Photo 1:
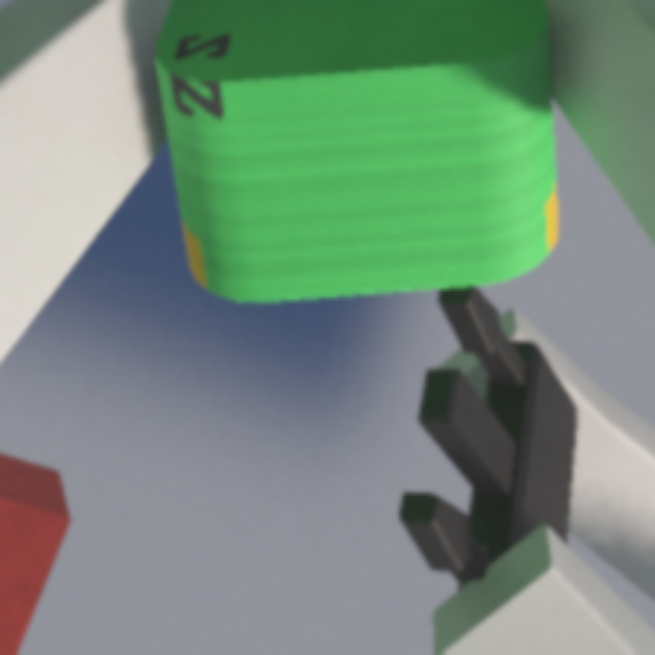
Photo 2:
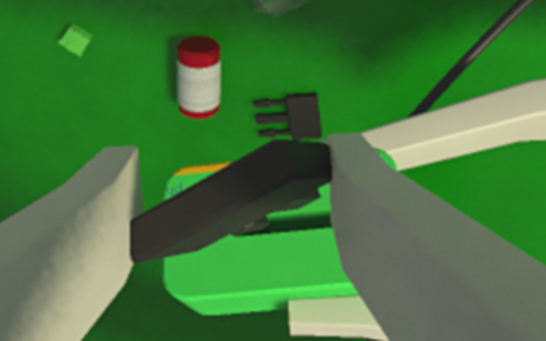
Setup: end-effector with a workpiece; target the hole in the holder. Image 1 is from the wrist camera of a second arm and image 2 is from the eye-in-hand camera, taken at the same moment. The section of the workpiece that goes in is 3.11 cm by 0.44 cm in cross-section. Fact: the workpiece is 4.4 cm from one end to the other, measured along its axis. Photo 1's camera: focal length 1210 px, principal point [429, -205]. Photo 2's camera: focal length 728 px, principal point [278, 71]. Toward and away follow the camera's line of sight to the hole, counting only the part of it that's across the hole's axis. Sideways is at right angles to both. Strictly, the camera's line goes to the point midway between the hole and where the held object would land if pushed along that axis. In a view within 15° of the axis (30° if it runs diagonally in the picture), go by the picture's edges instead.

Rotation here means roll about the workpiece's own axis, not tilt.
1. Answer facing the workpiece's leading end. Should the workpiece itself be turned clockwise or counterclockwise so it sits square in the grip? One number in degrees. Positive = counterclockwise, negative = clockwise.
22
